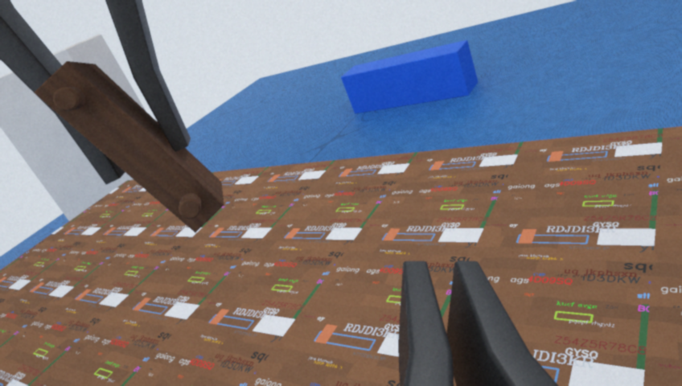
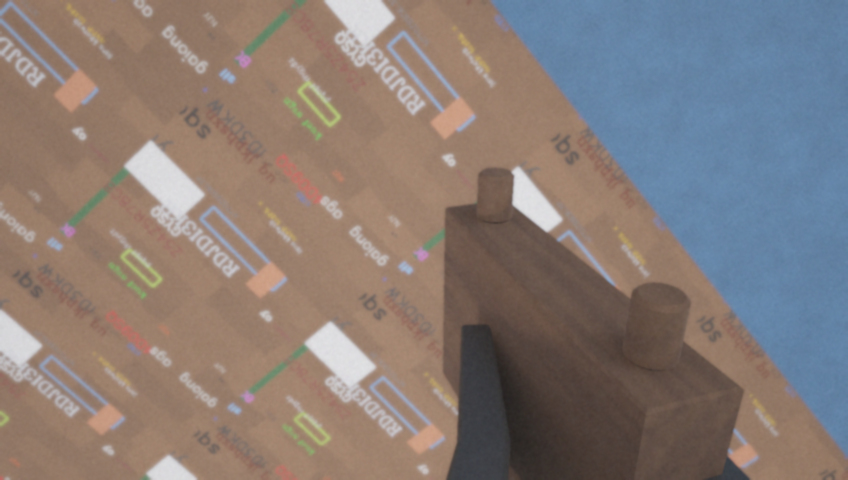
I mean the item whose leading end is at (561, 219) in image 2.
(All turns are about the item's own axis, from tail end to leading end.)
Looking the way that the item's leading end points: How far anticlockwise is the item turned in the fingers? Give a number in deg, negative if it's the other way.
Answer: -18.6
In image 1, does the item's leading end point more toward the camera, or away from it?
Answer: toward
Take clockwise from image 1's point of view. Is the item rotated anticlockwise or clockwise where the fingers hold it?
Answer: anticlockwise
